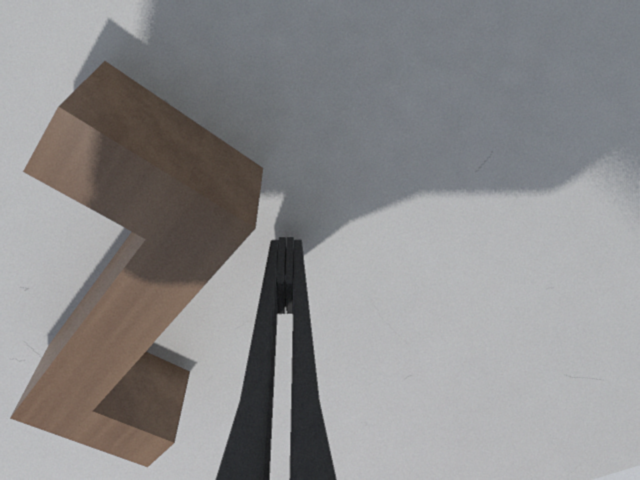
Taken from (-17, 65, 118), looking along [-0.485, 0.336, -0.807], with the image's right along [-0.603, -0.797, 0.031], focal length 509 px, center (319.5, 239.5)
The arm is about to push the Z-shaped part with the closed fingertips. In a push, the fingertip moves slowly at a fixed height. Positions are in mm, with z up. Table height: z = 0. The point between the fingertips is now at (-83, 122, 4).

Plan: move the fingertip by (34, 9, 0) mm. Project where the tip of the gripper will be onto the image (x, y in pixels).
(175, 185)

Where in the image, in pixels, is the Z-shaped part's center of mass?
(130, 299)

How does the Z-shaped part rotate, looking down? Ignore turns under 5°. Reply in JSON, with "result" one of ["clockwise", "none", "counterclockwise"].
{"result": "counterclockwise"}
